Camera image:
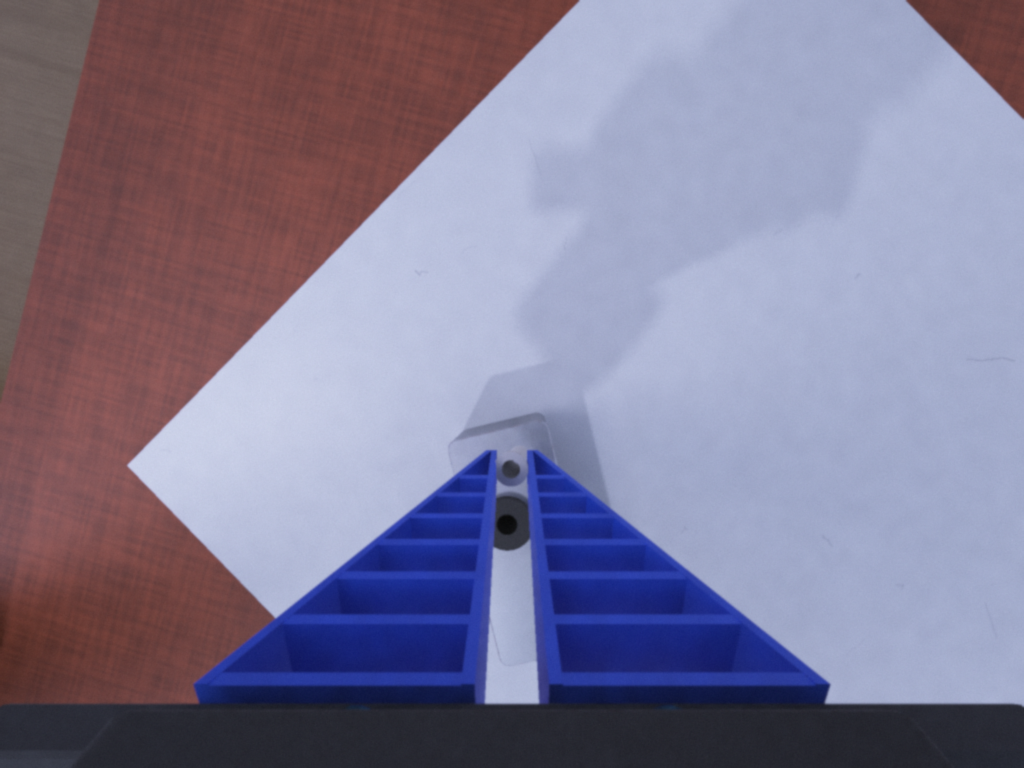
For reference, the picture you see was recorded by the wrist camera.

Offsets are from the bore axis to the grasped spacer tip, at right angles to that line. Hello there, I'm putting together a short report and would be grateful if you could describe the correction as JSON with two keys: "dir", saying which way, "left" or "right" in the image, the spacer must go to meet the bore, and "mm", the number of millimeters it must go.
{"dir": "left", "mm": 5.6}
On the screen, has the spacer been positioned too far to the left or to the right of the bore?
It has been positioned too far to the right.
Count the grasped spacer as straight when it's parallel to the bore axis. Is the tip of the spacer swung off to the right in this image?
Yes.
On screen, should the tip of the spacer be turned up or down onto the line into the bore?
up
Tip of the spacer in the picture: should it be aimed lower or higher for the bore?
higher
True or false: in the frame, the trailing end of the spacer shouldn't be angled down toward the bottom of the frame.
False
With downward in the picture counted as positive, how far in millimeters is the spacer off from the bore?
-33.2 mm
